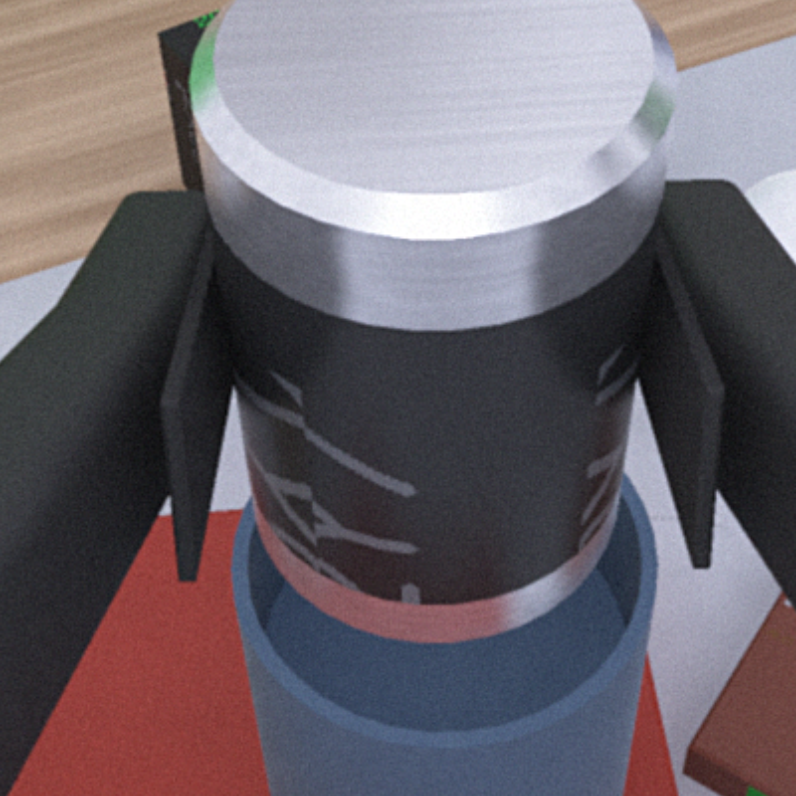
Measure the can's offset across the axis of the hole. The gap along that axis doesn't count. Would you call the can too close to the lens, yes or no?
No

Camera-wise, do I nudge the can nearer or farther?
nearer

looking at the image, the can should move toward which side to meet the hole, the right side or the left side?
the right side

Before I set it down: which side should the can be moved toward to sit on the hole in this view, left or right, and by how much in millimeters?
Right, 1 millimeter
